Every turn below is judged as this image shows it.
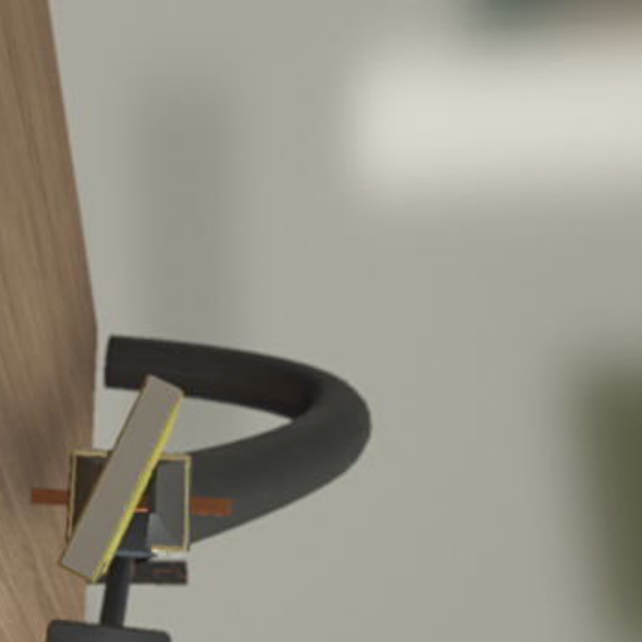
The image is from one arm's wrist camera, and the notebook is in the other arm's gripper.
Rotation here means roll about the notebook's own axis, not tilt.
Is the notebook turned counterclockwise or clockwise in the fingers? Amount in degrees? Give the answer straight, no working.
23 deg clockwise
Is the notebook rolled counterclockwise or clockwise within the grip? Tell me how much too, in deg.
23 deg clockwise
